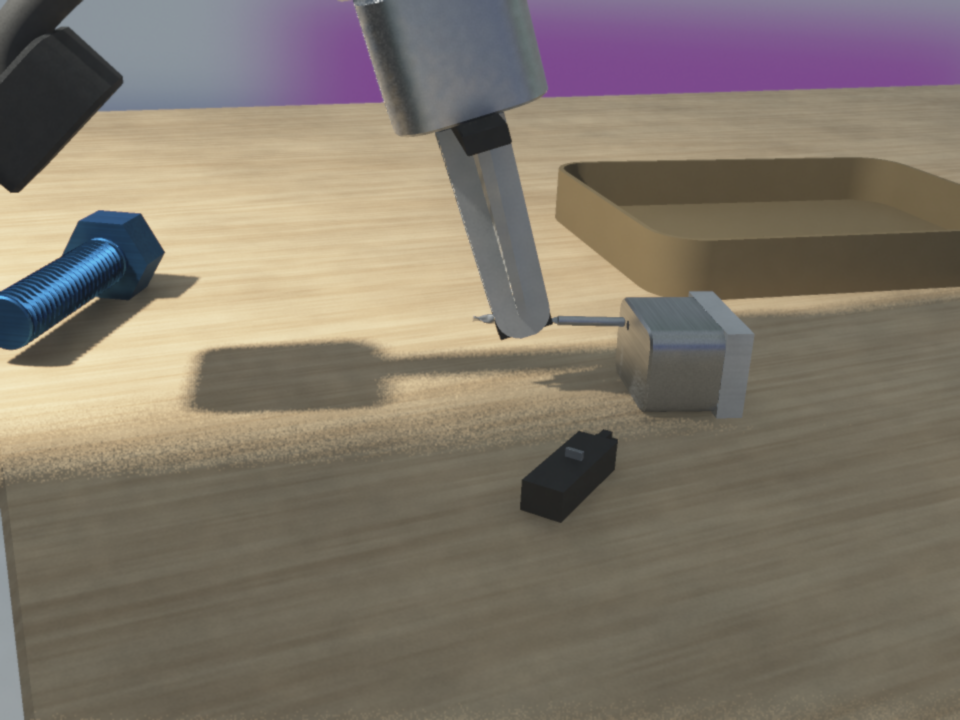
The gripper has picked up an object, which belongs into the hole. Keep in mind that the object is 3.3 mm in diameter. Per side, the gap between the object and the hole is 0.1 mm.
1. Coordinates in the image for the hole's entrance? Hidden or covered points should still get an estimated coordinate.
x=627, y=325
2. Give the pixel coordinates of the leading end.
x=624, y=322
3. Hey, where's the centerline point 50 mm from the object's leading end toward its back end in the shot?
x=477, y=318
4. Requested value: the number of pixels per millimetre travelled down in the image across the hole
3.0
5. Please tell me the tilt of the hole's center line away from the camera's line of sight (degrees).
75 degrees
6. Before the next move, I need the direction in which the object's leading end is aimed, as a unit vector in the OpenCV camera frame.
[0.99, 0.02, 0.16]
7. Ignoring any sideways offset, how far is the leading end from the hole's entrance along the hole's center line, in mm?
1.6 mm
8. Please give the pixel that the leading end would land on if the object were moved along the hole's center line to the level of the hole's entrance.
x=628, y=322
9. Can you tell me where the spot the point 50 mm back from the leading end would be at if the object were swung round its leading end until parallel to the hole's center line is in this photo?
x=477, y=322
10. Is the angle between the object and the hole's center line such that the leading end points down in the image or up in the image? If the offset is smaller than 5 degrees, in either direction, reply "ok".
ok
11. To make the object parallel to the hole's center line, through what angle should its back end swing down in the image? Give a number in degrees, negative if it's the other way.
+1
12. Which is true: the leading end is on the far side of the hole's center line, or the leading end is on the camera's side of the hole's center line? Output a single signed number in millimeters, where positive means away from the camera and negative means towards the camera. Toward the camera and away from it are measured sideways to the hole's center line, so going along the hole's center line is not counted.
-1.3
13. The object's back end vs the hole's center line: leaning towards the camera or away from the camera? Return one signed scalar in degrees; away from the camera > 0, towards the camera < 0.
-2
